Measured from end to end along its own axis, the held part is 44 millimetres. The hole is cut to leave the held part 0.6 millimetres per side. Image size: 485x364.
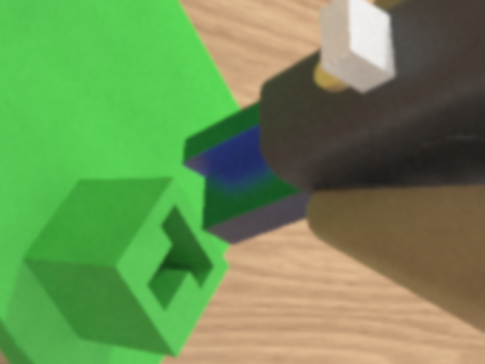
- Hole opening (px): (175, 266)
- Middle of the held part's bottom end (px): (216, 198)
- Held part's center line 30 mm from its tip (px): (431, 106)
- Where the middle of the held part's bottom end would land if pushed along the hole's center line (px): (130, 198)
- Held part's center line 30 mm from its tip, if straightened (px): (475, 198)

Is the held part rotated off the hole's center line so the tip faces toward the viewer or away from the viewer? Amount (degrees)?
Away, 8°

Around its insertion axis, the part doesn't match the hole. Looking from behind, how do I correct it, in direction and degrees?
Clockwise by 19°

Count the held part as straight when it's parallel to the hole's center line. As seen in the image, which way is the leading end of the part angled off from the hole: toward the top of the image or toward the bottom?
bottom

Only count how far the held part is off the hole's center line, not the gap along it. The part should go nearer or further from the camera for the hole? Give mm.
Further, 11.2 mm.

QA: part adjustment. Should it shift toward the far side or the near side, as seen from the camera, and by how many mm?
Far side, 11.2 mm
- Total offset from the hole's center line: 15.3 mm
